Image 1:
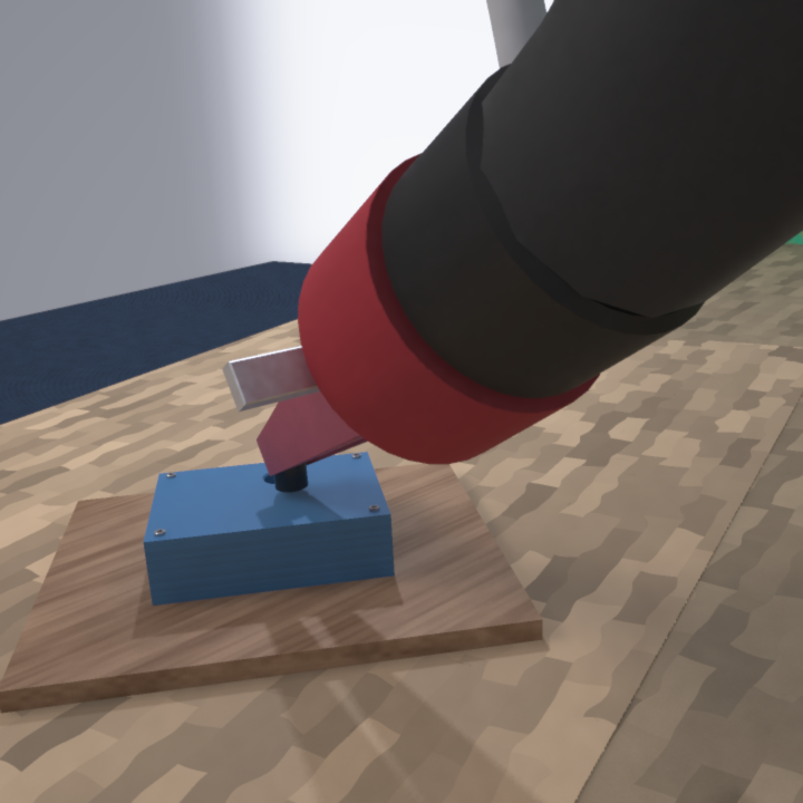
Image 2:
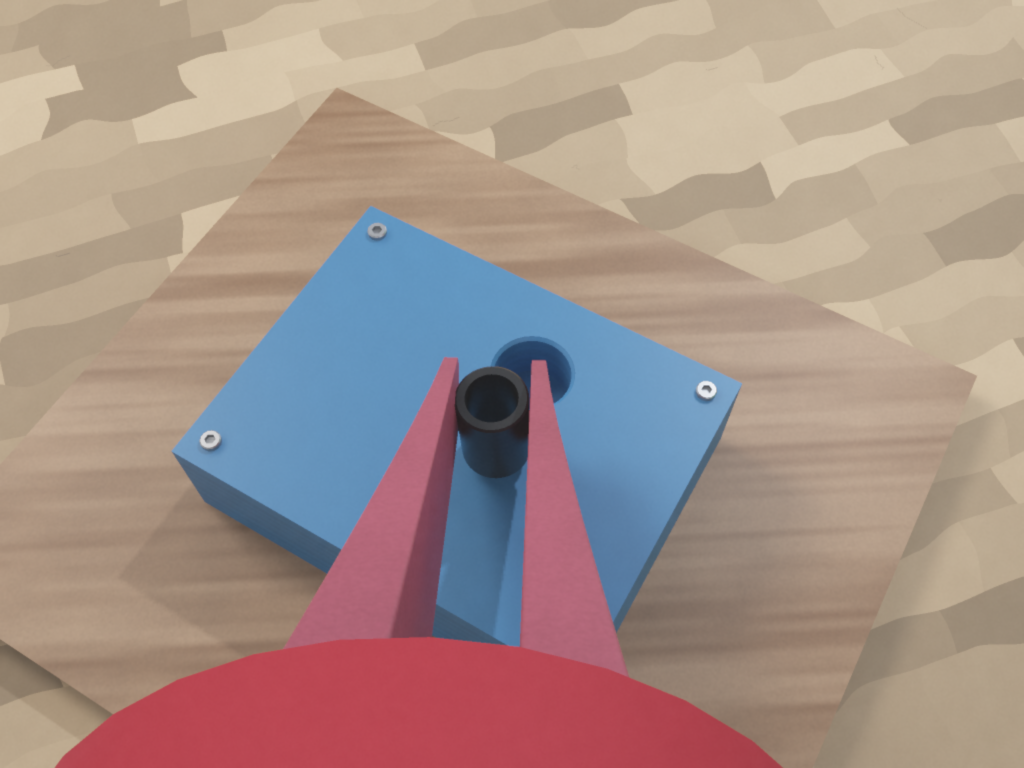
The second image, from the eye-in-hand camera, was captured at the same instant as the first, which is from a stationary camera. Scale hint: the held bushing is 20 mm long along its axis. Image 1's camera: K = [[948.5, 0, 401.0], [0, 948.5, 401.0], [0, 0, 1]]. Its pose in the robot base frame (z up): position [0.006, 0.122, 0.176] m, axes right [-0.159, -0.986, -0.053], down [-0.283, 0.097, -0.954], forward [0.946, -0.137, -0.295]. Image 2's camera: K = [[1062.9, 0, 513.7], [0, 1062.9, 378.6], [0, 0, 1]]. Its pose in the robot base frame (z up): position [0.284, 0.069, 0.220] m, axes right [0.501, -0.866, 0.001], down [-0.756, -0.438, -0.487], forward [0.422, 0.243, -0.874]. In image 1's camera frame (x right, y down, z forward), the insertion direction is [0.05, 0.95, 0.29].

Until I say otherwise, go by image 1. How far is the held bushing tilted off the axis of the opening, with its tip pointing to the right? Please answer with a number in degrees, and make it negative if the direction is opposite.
1.0

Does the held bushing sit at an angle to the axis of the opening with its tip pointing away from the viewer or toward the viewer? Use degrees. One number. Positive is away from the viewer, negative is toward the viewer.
1.4

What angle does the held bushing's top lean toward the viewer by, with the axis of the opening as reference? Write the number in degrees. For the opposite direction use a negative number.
1.4
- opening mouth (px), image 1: [283, 476]
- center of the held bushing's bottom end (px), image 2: [496, 446]
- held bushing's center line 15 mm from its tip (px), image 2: [492, 411]
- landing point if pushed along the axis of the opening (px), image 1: [292, 492]

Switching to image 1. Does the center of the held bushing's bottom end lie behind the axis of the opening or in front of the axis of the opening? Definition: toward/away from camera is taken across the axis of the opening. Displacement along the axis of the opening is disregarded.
in front
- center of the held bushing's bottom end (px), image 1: [291, 485]
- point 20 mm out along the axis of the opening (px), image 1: [278, 430]
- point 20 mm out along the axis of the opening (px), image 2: [534, 319]
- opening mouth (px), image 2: [532, 372]
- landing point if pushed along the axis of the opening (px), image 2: [496, 453]
